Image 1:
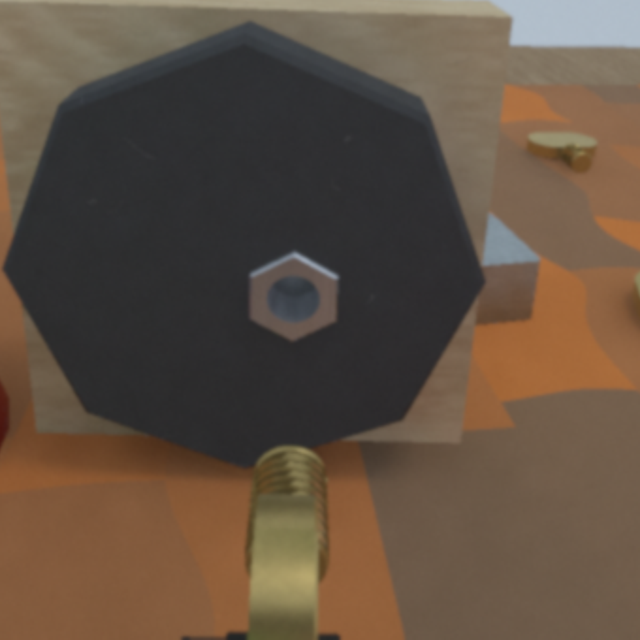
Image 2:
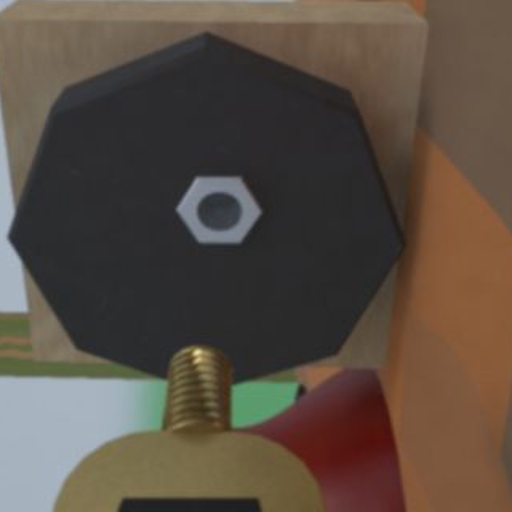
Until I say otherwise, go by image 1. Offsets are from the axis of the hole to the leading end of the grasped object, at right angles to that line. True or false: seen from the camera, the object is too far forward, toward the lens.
True

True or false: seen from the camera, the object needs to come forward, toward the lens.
False

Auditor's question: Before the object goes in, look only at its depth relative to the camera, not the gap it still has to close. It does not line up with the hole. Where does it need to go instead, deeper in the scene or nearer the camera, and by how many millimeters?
Deeper in the scene, 2 mm
